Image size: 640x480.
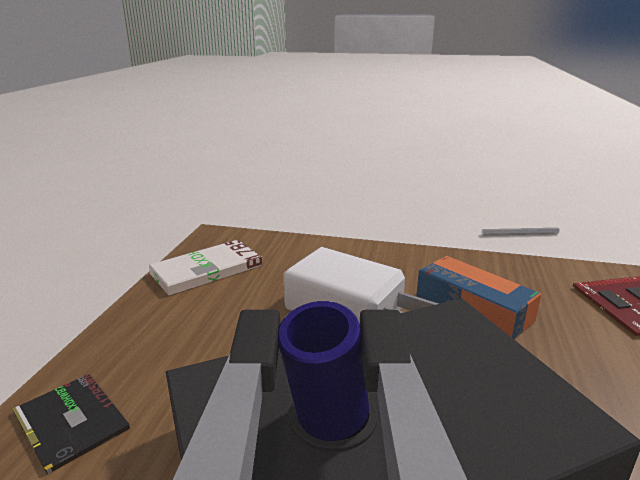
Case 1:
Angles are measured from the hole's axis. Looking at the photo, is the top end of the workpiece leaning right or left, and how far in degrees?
Left, 7°
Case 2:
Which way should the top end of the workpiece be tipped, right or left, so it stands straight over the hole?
It should be tipped right.
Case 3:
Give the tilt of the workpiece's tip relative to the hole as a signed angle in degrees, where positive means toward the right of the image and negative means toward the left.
+7°
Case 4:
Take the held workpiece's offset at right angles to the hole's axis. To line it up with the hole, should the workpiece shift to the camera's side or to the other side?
the other side
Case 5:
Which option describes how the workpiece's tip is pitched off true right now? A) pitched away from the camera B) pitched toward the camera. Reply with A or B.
A
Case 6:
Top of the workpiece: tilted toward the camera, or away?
Toward
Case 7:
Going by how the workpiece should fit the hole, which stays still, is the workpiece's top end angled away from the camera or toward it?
The top end is angled 11 degrees toward the camera.
